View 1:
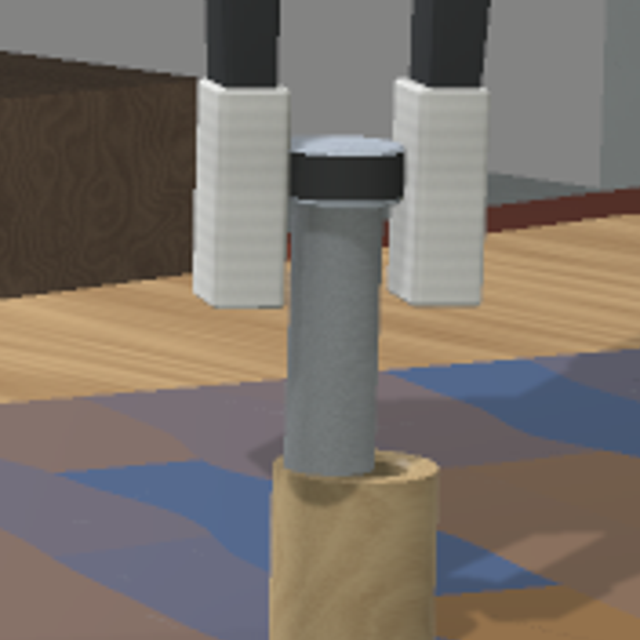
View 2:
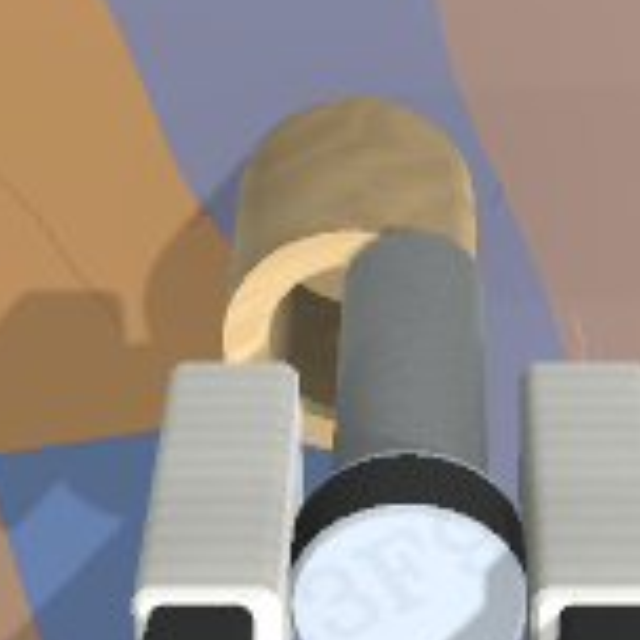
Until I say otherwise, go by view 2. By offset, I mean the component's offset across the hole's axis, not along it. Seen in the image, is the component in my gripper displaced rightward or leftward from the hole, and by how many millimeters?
Rightward, 5.1 mm
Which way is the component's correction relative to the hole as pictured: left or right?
Left
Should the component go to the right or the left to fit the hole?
It should go to the left.
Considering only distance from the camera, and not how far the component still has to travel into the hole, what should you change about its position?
Move it farther from the camera
